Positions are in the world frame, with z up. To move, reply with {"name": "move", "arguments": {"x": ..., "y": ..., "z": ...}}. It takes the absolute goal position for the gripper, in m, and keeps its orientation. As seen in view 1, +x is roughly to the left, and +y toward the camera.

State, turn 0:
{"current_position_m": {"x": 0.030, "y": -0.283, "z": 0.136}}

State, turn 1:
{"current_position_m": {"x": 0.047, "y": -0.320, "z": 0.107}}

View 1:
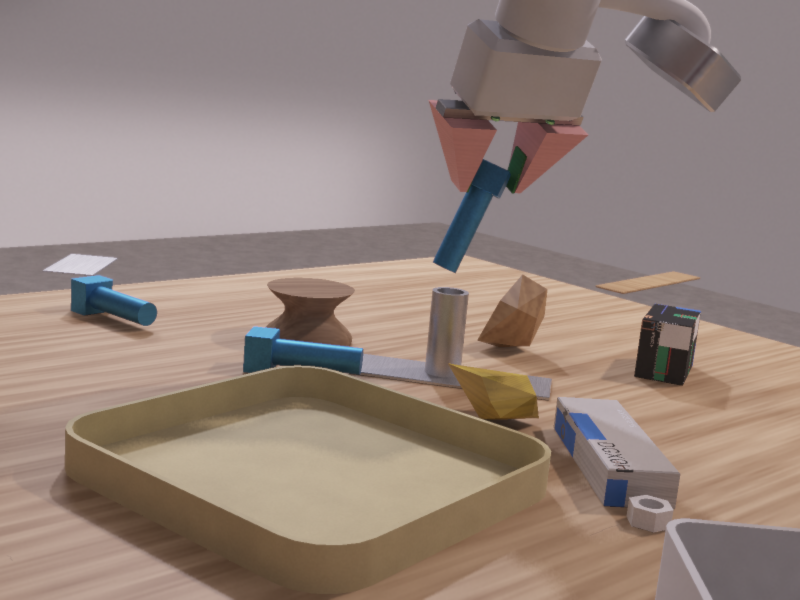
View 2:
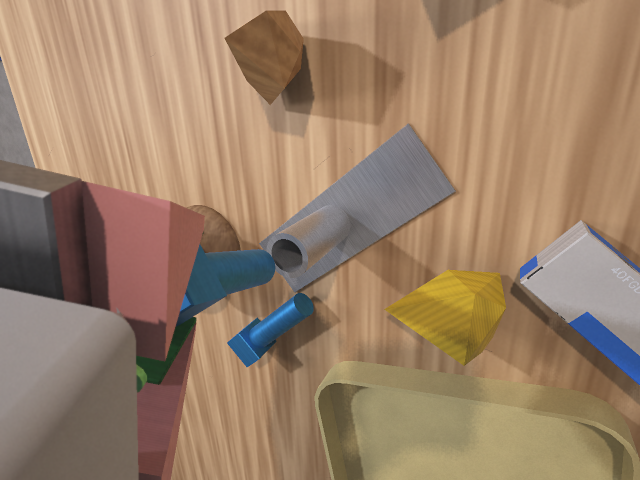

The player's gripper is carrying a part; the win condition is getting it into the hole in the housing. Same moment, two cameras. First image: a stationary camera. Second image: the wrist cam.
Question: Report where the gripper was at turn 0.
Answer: {"x": 0.030, "y": -0.283, "z": 0.136}
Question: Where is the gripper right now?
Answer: {"x": 0.047, "y": -0.320, "z": 0.107}
